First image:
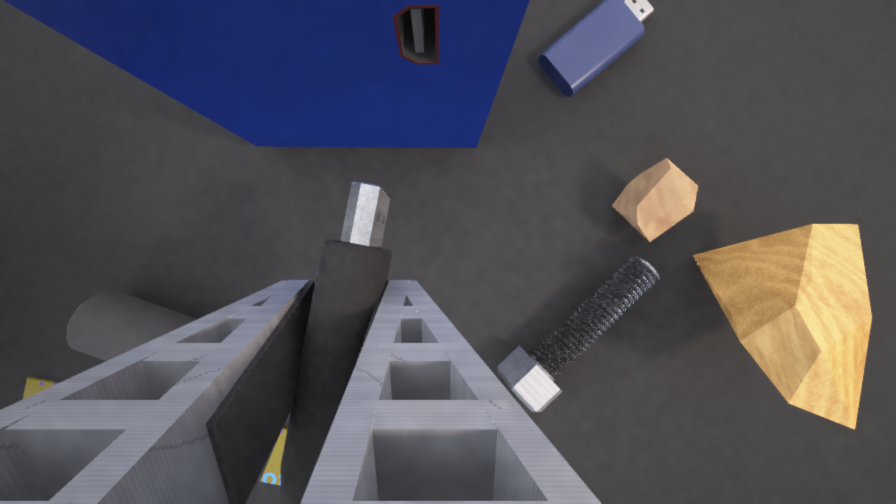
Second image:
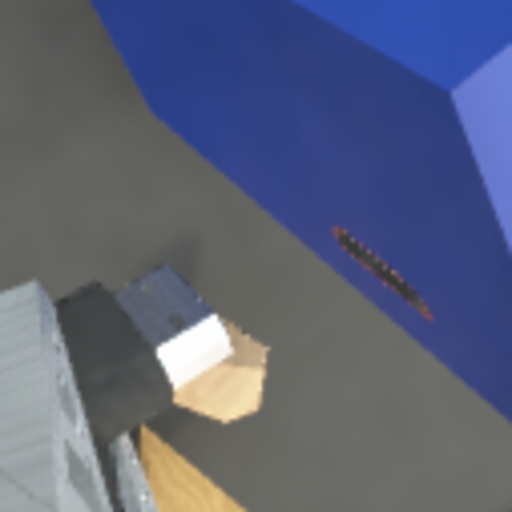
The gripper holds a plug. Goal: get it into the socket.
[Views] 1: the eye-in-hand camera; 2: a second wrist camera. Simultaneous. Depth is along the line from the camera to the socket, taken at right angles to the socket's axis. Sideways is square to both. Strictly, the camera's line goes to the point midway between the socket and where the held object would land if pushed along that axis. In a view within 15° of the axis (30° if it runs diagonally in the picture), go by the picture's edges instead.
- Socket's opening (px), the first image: (418, 38)
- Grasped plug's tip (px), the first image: (372, 189)
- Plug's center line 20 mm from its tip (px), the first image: (348, 313)
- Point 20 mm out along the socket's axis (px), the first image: (418, 178)
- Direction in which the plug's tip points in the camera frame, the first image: [0.19, -0.98, 0.00]
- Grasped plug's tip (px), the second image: (195, 300)
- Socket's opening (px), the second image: (378, 267)
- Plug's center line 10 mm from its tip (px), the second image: (127, 341)
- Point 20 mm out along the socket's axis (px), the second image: (253, 370)
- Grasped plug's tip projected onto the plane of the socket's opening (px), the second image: (322, 198)
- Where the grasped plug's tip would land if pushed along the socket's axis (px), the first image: (371, 59)

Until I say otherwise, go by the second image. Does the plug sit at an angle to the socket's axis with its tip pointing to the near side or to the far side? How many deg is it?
9° to the far side

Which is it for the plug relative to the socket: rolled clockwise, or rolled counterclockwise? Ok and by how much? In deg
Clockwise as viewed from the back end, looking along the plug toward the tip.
1° clockwise

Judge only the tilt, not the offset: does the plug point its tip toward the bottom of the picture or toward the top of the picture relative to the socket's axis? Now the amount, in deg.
7° down

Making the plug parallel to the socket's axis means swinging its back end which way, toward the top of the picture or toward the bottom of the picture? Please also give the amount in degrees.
7° down

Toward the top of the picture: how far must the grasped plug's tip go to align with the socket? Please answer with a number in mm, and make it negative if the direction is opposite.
-9.8

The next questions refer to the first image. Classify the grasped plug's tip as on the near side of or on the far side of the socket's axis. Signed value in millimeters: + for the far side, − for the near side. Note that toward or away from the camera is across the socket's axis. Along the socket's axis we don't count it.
7.3

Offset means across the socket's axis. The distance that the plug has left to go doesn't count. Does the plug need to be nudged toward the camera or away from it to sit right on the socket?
Toward it
